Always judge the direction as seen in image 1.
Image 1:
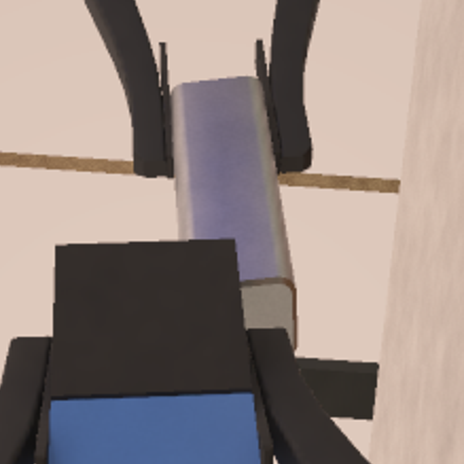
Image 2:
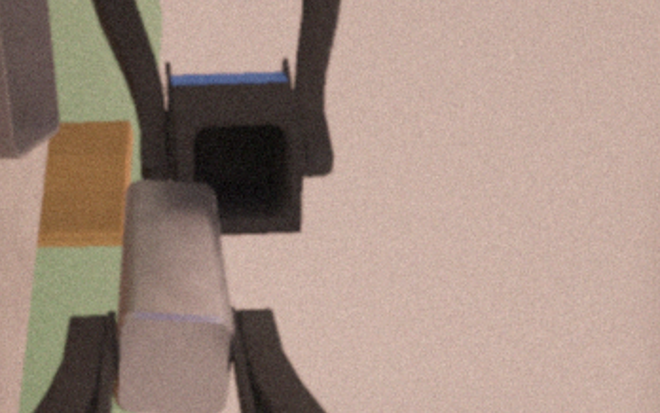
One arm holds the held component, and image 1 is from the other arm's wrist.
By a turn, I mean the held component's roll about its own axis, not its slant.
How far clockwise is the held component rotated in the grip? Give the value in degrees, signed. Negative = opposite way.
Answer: -6

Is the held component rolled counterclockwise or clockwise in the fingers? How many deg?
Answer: Counterclockwise, 6 degrees
